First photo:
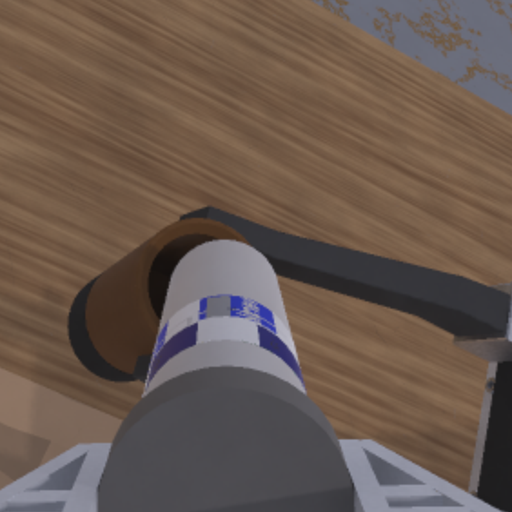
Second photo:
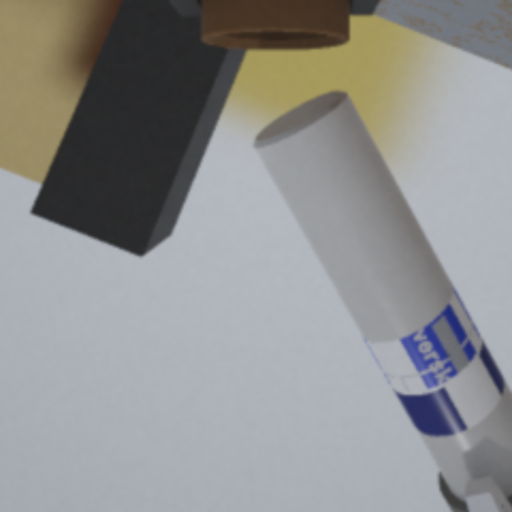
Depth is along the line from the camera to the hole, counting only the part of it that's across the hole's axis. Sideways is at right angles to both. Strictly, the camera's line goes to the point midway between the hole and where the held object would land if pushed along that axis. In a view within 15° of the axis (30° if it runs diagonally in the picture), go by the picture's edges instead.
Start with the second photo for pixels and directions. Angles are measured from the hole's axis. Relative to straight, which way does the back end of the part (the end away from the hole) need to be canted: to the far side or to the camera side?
Camera side
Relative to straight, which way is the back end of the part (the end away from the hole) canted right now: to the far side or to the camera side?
Far side
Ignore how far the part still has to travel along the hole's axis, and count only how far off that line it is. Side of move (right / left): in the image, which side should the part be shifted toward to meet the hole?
Left
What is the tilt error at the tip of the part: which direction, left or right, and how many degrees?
Left, 29°
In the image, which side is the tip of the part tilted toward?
Left
